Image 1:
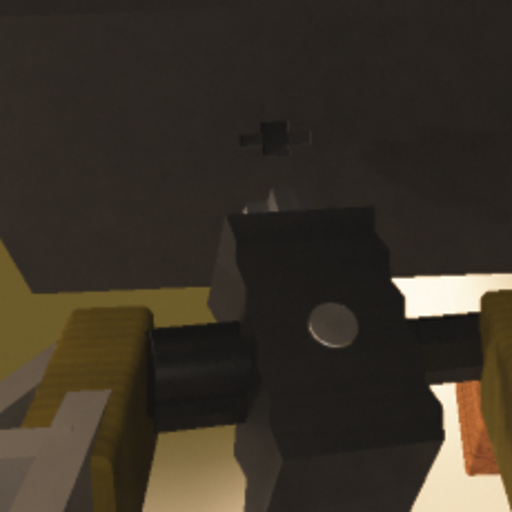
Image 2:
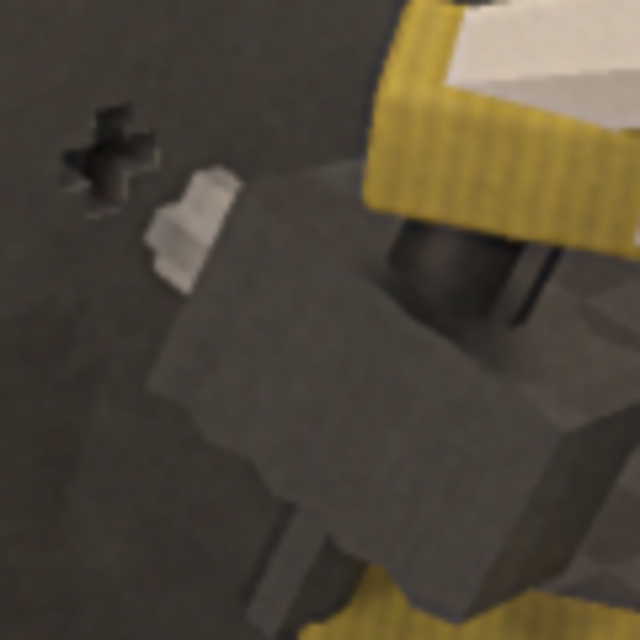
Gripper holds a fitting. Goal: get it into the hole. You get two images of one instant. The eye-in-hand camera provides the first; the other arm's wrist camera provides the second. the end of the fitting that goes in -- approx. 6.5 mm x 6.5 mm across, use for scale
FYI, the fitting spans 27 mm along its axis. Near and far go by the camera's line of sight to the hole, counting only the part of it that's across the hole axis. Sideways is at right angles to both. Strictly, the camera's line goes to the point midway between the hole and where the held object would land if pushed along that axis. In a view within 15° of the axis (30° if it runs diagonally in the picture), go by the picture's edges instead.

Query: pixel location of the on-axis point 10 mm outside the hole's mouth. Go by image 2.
(212, 238)
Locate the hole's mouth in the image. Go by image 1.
(275, 140)
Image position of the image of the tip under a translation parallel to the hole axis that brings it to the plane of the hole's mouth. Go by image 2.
(111, 160)
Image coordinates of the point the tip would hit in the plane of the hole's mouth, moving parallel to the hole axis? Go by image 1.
(275, 139)
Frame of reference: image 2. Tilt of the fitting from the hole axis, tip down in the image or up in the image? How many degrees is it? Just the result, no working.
0°
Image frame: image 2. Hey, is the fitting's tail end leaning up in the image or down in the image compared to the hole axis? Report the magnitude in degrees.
0°
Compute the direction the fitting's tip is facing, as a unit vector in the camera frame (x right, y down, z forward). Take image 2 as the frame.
[-0.70, -0.52, 0.48]
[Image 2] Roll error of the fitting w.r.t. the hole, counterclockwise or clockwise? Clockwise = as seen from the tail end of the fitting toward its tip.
Clockwise
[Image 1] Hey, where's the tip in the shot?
(276, 208)
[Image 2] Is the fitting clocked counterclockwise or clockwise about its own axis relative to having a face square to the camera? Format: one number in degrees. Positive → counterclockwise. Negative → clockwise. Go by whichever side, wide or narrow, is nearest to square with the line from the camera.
+27
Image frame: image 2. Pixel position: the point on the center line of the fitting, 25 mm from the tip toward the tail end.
(532, 481)
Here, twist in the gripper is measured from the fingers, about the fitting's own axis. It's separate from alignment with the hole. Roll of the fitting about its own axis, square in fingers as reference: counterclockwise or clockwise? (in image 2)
Clockwise
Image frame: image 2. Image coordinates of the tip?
(185, 216)
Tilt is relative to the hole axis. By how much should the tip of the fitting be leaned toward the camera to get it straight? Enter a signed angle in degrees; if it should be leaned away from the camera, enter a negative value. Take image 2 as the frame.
-17°
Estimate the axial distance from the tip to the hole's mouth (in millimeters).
7.3 mm
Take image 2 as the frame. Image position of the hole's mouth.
(109, 160)
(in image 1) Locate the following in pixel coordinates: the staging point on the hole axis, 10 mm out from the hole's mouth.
(277, 235)
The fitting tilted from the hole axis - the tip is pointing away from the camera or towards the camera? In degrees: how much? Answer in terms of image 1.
Away, 13°
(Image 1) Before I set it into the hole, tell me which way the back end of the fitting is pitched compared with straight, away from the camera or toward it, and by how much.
Toward the camera by 13°
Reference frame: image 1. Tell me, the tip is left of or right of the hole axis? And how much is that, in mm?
0.0 mm
